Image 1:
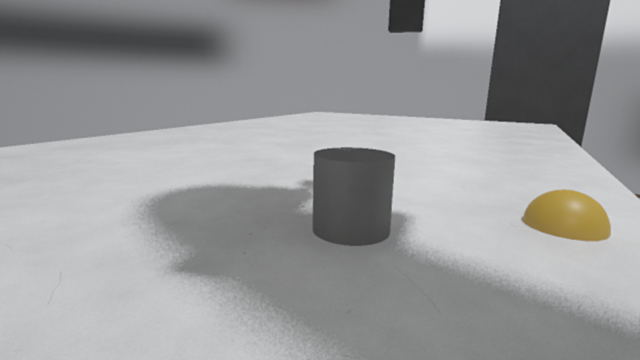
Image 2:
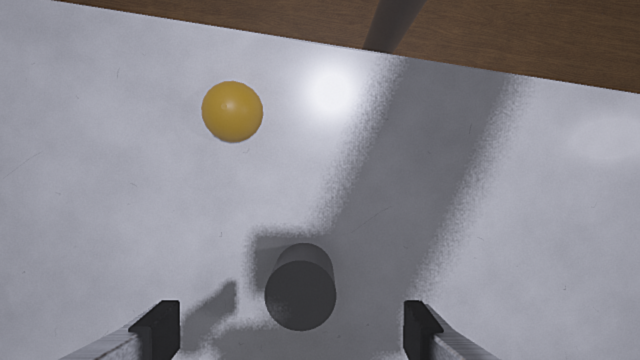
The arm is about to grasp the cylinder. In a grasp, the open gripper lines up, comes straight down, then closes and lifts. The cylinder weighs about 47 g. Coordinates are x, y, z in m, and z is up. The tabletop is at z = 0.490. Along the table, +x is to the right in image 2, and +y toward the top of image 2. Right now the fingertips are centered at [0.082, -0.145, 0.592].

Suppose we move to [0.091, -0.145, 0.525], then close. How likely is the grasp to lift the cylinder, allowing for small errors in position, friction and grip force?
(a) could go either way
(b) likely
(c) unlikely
a

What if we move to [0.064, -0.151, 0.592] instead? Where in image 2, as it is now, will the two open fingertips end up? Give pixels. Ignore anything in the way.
[133, 340] and [354, 340]

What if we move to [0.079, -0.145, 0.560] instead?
[205, 289] and [378, 289]

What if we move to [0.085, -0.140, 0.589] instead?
[194, 306] and [410, 306]

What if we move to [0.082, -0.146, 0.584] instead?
[190, 315] and [396, 315]

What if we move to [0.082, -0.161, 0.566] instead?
[208, 328] and [386, 328]

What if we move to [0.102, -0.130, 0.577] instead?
[248, 267] and [443, 268]

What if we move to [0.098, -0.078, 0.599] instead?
[218, 136] and [460, 136]
